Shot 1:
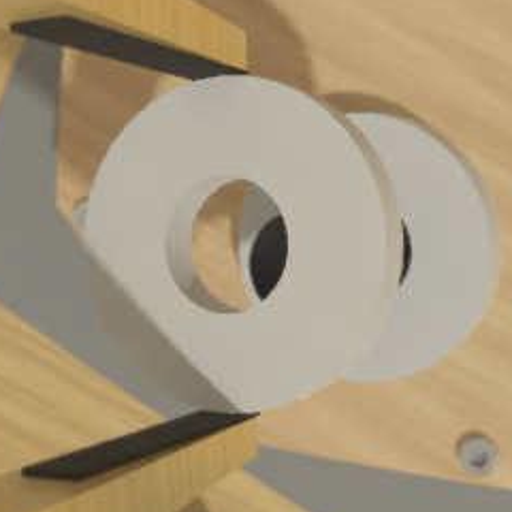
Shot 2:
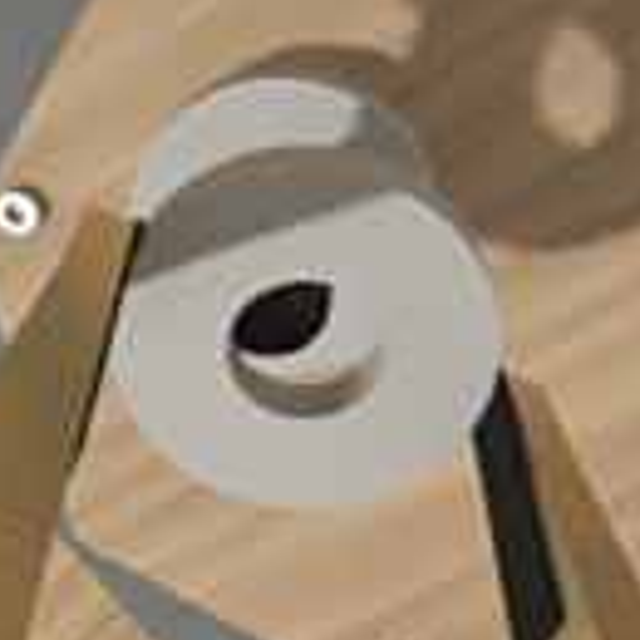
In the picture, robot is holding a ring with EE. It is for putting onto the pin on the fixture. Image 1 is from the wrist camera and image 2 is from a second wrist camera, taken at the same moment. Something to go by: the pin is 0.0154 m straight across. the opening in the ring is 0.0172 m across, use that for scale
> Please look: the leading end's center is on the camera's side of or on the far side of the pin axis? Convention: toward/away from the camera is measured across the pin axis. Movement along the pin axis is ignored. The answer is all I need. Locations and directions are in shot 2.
Camera's side

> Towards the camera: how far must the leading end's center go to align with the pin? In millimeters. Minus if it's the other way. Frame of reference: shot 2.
-2

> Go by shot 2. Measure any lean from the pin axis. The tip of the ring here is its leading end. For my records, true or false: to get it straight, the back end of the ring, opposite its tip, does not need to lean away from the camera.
True

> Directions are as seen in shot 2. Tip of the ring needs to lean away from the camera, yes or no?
Yes

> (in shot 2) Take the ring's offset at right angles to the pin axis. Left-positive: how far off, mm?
-5 mm

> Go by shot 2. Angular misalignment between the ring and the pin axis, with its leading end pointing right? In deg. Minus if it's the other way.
-5

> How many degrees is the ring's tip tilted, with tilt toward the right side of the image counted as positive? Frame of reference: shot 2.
-5°
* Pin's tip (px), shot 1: [299, 267]
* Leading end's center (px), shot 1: [248, 244]
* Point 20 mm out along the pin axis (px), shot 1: [229, 289]
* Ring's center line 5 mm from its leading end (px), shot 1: [232, 244]
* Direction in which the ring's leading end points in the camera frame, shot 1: [0.25, 0.02, 0.97]
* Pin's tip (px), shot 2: [266, 299]
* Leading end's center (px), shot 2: [305, 320]
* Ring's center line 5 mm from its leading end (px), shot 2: [305, 342]
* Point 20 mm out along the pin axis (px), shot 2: [248, 375]
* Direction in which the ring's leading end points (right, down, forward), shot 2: [0.00, -0.50, 0.87]
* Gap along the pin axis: 8 mm
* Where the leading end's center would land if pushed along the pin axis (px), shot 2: [310, 291]
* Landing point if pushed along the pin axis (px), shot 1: [275, 237]

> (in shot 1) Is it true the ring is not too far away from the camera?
No

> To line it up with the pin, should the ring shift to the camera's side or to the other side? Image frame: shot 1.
the camera's side

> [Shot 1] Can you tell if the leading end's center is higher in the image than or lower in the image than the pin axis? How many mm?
Higher, 5 mm
